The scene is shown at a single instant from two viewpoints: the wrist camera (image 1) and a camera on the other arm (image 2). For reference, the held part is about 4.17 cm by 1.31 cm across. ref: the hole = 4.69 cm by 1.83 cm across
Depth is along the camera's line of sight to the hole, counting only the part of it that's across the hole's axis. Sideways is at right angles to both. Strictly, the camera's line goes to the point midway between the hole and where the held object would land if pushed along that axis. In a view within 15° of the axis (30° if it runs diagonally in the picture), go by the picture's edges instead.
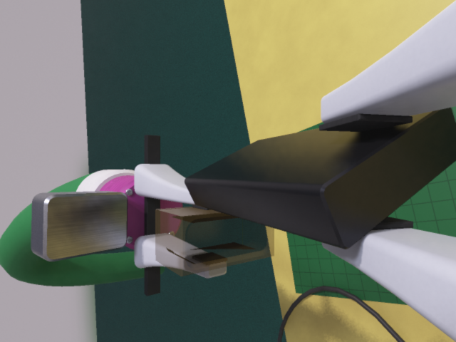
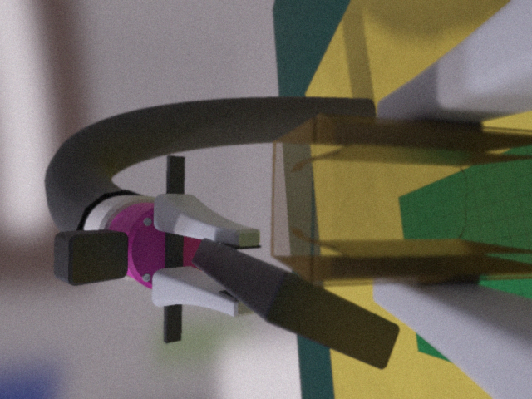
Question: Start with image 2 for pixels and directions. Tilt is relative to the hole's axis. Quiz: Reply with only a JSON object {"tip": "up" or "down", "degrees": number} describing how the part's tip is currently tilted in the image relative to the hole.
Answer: {"tip": "up", "degrees": 4.0}
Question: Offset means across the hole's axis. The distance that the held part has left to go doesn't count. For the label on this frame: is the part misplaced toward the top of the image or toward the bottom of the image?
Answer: Bottom
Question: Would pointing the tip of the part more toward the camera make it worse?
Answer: No
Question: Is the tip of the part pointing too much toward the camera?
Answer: No
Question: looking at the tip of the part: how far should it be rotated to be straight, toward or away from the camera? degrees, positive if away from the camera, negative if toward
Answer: -9.8°
